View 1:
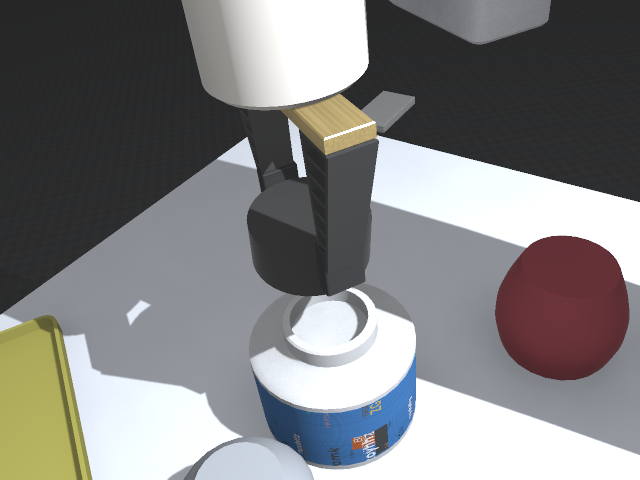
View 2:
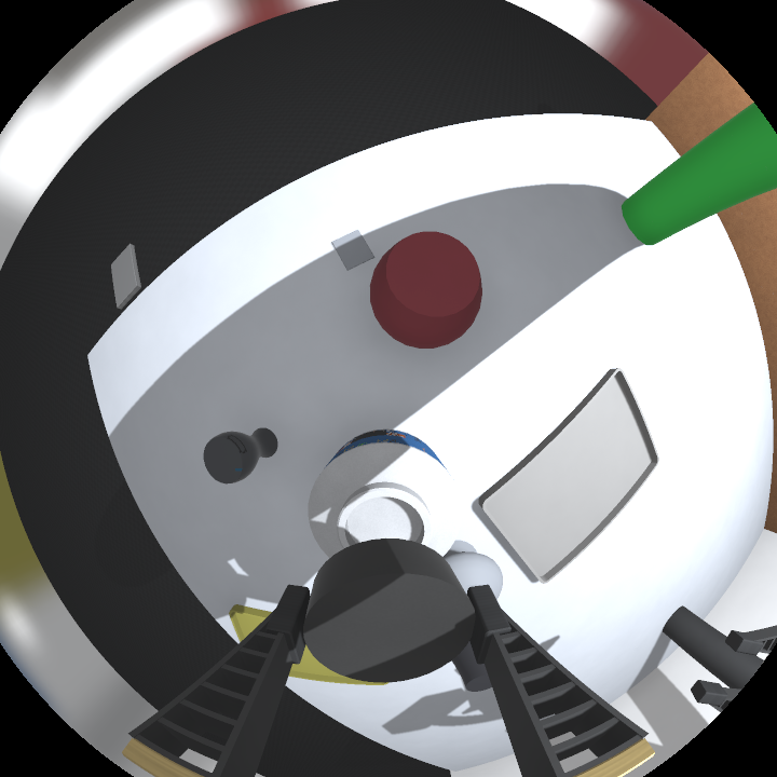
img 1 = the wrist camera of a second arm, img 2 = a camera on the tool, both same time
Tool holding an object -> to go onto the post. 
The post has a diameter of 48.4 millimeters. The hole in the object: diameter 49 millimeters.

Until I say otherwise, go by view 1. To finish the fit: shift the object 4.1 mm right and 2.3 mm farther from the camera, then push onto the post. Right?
Not yet. Tilt the object's back end 4 deg left and 4 deg farther from the camera, pivoting on its leading end. Then make that move, and slide it straight on.
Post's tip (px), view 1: x=328, y=316
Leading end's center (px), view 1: x=311, y=251
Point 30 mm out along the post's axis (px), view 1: x=322, y=272
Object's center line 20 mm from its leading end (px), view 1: x=309, y=218
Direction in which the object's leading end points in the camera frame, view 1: [0.02, 0.72, 0.69]
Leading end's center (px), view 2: x=385, y=597
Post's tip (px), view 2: x=384, y=532
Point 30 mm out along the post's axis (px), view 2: x=383, y=565
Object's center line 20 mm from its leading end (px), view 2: x=390, y=634
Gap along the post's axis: 45.5 mm
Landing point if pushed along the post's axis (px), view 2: x=386, y=540
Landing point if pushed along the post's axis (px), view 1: x=321, y=320

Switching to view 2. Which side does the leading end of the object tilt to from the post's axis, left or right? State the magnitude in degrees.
Left, 5 deg

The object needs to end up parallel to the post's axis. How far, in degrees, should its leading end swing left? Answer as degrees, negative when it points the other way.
-5
